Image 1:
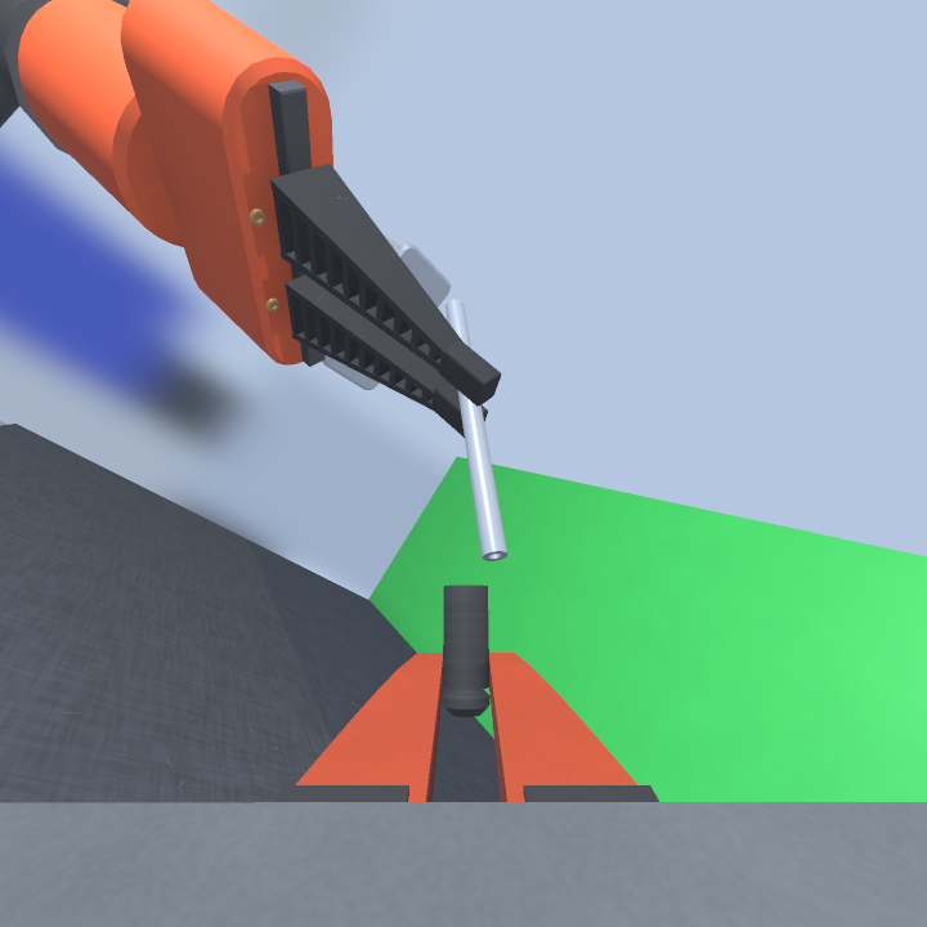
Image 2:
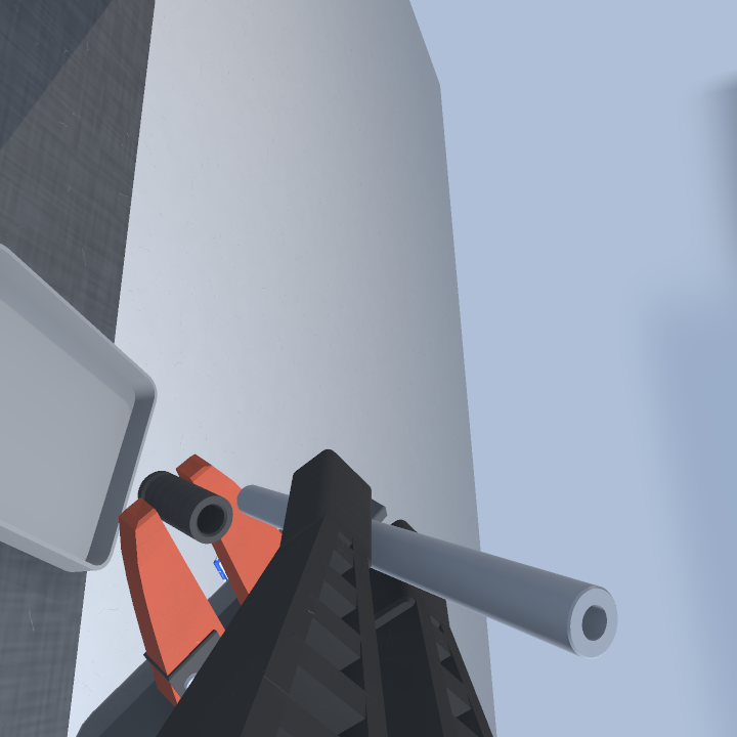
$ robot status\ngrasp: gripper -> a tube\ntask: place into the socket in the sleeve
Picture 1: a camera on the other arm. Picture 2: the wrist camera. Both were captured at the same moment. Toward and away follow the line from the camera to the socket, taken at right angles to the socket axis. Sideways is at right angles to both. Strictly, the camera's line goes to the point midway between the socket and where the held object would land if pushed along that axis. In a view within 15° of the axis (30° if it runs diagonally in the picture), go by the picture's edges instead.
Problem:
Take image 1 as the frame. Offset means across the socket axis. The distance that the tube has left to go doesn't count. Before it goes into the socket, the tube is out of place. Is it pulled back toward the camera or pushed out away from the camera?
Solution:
Pushed out
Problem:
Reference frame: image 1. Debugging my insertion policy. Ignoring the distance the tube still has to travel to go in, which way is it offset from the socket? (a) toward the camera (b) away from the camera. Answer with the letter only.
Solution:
b
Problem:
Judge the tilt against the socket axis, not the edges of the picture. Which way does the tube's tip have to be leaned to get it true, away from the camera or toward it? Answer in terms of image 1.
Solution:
Away
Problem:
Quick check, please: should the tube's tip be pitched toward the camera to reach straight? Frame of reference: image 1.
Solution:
No
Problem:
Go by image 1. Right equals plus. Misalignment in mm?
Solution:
7.3 mm
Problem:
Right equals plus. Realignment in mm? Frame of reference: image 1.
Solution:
-7.3 mm
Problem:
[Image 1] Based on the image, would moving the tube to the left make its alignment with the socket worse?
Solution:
No
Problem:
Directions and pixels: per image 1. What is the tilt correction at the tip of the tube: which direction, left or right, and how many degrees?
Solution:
Left, 7.1°
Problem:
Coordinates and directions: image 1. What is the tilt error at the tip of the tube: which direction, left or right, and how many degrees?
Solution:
Right, 7.1°
